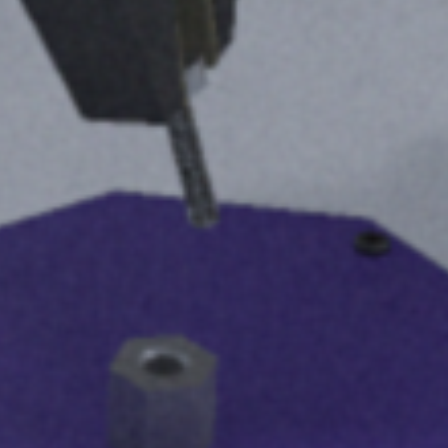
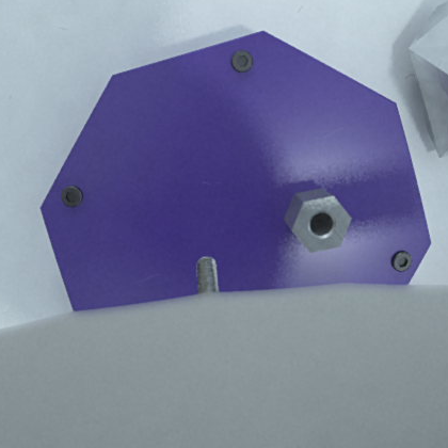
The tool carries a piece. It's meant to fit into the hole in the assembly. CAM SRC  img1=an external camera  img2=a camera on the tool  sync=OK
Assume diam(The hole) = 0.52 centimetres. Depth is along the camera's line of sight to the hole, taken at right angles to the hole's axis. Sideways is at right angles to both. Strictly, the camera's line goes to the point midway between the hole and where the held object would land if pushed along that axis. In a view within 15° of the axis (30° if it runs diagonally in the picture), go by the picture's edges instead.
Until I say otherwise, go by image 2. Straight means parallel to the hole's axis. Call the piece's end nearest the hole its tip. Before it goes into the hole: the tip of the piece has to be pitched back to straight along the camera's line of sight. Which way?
Away from the lens

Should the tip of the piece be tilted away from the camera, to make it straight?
Yes

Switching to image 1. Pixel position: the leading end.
(205, 221)

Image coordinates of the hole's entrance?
(163, 362)

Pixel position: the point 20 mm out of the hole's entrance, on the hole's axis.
(167, 219)

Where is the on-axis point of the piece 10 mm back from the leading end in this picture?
(187, 151)

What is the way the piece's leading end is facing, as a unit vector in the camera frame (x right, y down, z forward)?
[0.26, 0.89, 0.37]

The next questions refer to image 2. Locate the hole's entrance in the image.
(322, 224)

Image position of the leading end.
(206, 264)

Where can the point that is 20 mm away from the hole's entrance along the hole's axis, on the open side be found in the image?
(346, 247)

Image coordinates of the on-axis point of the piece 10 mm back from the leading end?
(207, 292)

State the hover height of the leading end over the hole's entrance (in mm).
5.5

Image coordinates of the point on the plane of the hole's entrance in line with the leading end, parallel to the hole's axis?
(206, 256)

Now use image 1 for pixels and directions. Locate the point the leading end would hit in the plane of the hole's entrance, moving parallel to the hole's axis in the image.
(204, 258)

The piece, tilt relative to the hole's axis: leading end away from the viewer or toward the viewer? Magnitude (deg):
5° toward

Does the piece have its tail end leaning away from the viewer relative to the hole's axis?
yes
